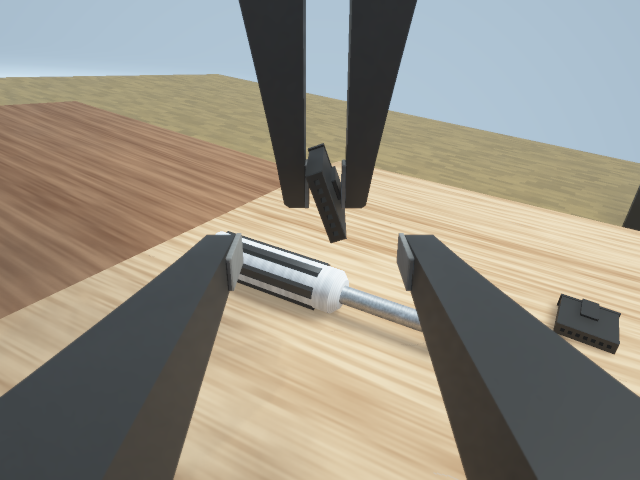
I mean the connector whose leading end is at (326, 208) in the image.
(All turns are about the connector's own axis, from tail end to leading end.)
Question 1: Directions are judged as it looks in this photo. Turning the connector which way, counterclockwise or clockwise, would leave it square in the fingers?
Clockwise
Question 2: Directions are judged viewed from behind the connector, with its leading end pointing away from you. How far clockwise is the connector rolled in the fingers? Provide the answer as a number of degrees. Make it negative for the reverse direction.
20
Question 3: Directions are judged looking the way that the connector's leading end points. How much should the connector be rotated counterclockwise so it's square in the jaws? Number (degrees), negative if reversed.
20
